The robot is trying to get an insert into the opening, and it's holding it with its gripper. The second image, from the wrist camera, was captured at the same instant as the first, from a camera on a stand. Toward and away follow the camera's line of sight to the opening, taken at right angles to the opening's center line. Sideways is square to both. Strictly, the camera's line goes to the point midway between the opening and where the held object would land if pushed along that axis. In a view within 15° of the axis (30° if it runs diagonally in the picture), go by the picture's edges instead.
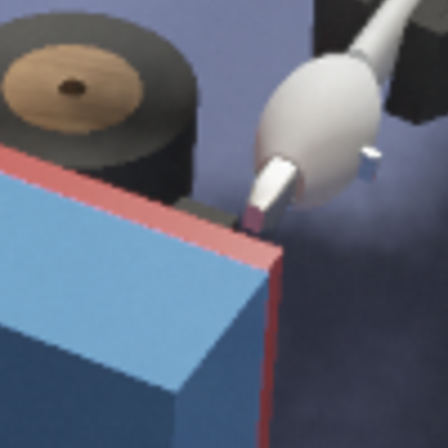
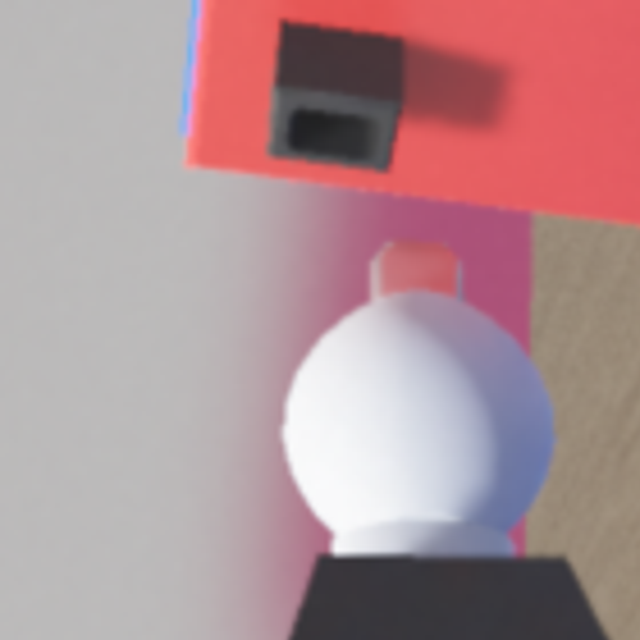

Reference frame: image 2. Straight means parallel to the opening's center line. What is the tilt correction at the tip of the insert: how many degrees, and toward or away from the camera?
1.7° toward the camera
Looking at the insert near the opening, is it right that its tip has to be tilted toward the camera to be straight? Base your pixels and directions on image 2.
Yes
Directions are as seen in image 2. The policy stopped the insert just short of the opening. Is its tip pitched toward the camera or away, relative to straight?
Its tip is pitched away from the camera.
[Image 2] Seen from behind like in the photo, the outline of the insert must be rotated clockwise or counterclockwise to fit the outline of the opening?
clockwise
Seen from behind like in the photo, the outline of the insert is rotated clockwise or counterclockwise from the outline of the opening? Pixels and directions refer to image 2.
counterclockwise
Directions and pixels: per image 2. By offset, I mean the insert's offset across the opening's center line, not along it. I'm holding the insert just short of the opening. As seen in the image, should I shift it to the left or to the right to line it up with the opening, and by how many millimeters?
To the left, 5.6 mm
